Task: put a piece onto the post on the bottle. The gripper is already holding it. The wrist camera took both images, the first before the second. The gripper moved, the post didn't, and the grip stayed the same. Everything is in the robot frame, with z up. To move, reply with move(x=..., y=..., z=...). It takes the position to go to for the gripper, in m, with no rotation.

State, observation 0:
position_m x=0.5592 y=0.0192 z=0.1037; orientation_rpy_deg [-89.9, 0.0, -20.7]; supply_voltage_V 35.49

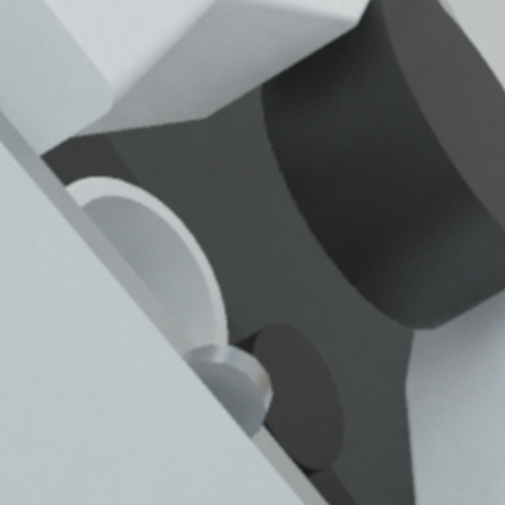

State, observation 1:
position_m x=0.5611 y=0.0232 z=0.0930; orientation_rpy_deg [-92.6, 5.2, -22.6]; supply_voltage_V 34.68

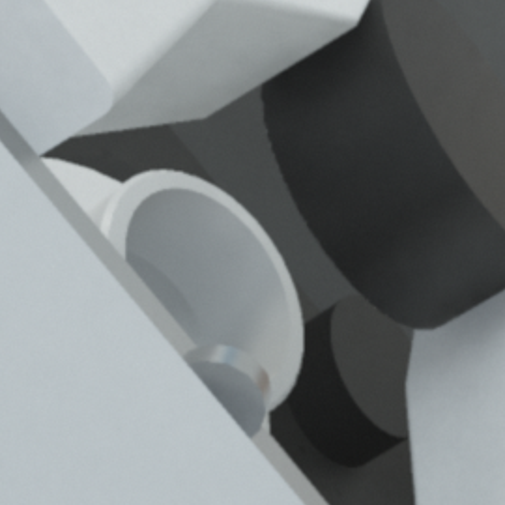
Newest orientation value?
[-92.6, 5.2, -22.6]
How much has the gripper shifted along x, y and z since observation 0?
x=0.0019 y=0.0040 z=-0.0107
